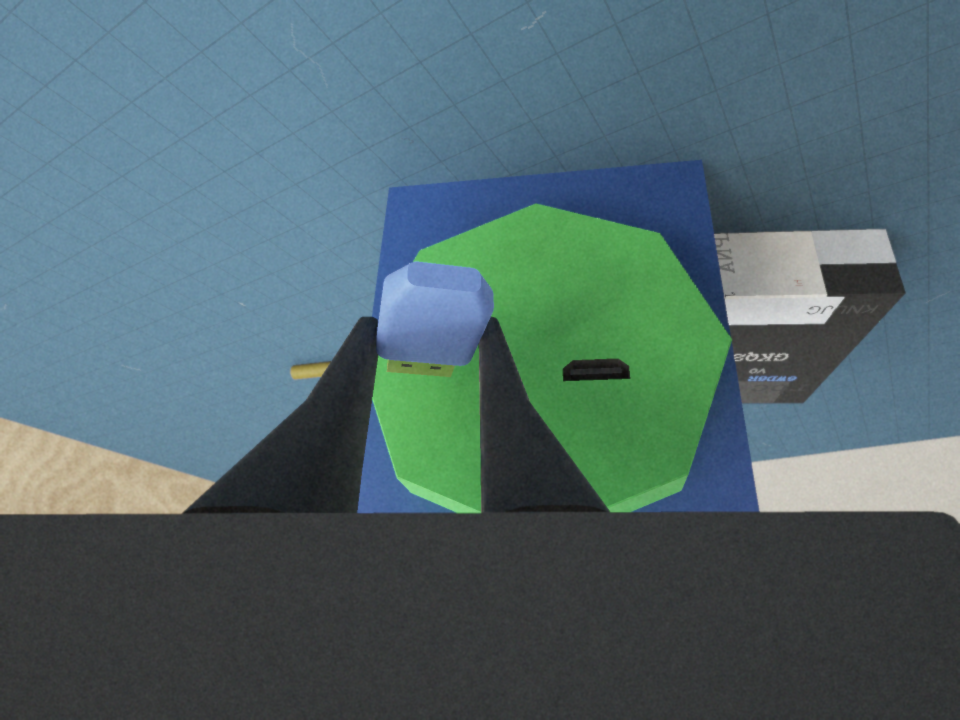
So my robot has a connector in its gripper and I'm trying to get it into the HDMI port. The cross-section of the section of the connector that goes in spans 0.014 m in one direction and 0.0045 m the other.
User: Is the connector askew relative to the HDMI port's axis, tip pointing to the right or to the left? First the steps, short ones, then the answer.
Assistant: Tip at (419, 365)
30 mm back along its center line: (439, 293)
If it were straight, that would be at (377, 290)
The difference has a component of 59.0 px to the right
At about 5.59 px/mm, that's 59.0 / 5.59 = 10.6 mm
Its tail end leans asin(10.6 / 30) = 21° that way, so its tip points to the left
=> left

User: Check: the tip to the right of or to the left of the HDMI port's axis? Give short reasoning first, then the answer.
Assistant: Tip at (419, 365), HDMI port at (595, 369)
Gap along the axis ≈ 8.5 mm
Pushed straight in, it lands at (428, 382)
Its miss has a component of 164.6 px to the left
Scale that way ≈ 4.4 px/mm
Offset = 164.6 / 4.4 = 37.4 mm
=> left

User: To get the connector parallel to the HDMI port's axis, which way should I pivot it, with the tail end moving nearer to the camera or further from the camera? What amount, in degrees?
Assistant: further, 6 deg

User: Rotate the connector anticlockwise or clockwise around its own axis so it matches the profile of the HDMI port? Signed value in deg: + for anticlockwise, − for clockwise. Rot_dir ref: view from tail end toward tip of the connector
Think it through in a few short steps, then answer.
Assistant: Across its tip, its midline runs from (387, 363) to (450, 368)
Matched to the HDMI port, that would run from (387, 361) to (450, 369)
So it's rolled about 3° anticlockwise
=> -3

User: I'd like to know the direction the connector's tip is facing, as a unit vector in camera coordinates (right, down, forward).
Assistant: [-0.21, 0.44, 0.88]

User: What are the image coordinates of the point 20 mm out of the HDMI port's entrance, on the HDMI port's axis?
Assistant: (595, 324)

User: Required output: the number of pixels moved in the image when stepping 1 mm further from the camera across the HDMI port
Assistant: 4.1

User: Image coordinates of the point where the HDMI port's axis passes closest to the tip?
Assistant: (595, 351)
